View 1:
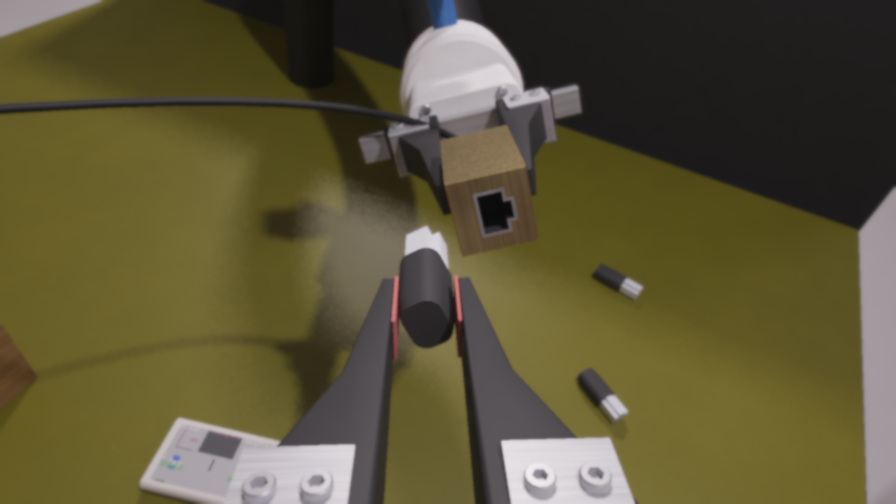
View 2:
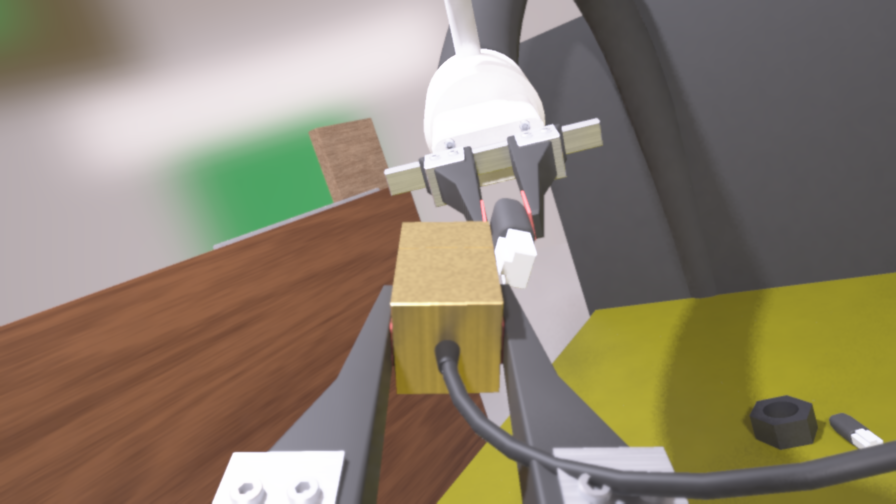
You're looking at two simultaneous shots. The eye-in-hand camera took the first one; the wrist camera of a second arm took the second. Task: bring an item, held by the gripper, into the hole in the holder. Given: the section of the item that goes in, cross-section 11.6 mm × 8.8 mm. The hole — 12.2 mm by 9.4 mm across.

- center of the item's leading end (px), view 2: [520, 270]
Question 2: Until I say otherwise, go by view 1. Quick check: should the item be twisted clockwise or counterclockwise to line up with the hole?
clockwise
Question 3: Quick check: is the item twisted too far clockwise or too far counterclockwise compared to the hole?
counterclockwise
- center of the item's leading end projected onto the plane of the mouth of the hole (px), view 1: [425, 243]
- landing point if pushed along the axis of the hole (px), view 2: [520, 273]
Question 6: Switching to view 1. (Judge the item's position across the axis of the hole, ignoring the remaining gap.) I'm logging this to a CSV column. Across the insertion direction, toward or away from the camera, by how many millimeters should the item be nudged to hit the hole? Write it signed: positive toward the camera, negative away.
6.8
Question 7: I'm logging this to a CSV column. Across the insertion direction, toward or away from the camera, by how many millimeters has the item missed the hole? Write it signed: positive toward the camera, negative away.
-6.8
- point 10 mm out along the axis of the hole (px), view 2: [445, 244]
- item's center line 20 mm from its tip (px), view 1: [426, 281]
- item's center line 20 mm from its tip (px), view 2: [512, 240]
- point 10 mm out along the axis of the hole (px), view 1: [497, 227]
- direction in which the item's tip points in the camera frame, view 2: [0.01, 0.45, -0.89]
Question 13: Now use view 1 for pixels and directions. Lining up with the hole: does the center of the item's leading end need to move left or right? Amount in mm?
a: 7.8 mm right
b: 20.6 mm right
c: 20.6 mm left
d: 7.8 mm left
b
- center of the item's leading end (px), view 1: [425, 246]
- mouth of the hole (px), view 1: [493, 213]
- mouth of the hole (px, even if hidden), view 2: [446, 260]
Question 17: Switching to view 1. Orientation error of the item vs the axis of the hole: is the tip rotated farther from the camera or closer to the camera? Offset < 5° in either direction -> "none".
none
